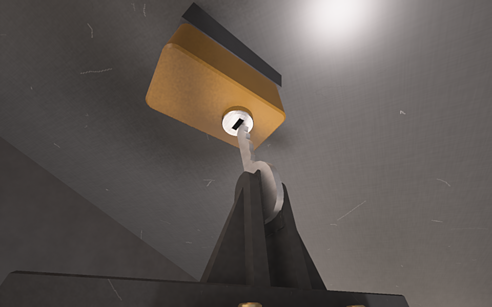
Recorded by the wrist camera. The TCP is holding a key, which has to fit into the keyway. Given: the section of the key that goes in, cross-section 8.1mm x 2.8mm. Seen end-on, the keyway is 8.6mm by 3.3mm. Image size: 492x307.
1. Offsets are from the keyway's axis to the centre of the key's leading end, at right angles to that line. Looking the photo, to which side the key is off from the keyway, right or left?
Right

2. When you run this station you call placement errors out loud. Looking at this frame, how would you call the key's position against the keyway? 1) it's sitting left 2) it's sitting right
2

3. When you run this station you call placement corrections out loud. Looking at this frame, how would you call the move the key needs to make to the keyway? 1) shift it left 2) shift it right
1

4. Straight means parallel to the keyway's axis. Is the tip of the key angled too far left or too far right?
Too far left

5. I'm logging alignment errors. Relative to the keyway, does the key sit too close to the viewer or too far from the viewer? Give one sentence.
It sits too far from the viewer.

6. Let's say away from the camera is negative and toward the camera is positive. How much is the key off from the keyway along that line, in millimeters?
-1.4 mm

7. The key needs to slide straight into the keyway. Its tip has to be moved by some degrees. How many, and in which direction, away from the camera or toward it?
8 degrees, away from the camera.

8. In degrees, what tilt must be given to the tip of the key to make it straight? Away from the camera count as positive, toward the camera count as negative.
+8°

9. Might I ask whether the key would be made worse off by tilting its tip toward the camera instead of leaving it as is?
Yes
